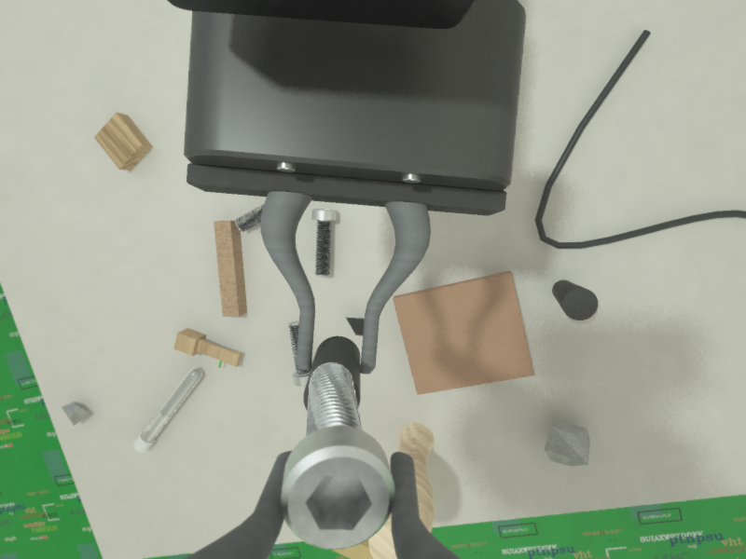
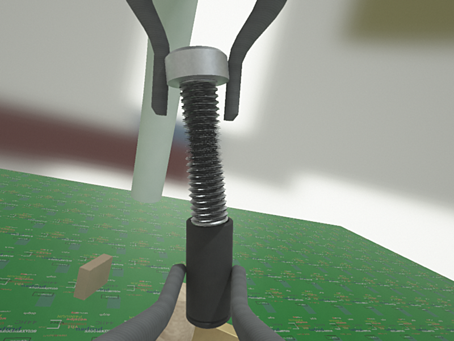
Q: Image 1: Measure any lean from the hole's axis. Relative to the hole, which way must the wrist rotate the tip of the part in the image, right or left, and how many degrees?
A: Right, 5 degrees

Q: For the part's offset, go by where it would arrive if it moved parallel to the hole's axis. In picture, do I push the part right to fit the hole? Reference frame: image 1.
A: Yes

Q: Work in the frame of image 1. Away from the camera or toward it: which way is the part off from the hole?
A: toward

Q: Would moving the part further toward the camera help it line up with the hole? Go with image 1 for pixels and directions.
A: No

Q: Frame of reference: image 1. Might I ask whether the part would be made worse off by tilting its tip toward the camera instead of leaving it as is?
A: No

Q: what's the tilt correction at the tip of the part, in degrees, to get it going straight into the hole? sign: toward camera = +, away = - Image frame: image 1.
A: +2°

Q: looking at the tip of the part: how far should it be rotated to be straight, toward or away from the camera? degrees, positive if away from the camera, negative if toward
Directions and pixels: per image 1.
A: -2°
